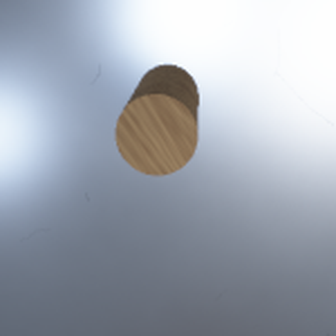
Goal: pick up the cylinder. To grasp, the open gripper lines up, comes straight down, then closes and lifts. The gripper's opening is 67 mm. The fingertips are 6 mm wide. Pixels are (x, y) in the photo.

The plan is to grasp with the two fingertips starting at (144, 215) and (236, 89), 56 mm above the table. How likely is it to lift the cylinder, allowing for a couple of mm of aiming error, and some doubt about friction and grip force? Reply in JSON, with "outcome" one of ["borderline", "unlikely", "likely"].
{"outcome": "unlikely"}
